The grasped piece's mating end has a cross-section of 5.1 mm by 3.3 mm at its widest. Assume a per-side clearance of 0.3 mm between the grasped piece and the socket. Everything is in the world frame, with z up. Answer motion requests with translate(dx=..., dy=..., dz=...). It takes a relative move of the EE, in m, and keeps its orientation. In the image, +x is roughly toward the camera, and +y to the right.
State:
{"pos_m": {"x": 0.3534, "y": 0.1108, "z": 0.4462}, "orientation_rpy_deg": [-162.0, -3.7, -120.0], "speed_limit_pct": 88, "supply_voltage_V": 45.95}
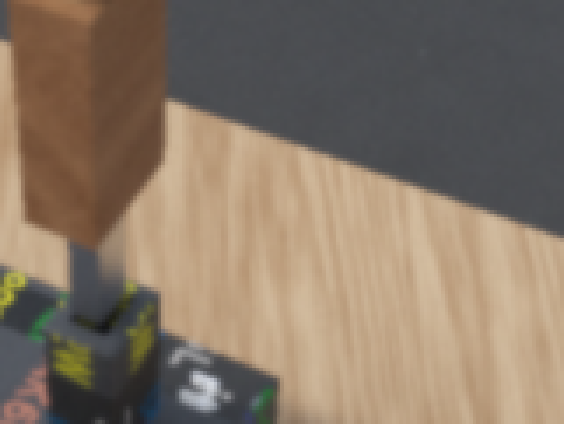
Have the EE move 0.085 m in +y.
translate(dx=0.0000, dy=0.0850, dz=0.0000)
